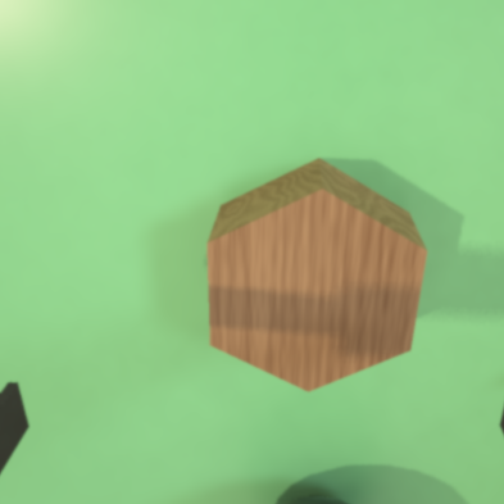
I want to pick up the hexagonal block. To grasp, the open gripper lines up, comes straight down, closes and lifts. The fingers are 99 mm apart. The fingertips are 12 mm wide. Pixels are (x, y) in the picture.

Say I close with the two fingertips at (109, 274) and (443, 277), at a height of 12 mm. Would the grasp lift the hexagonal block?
Yes.
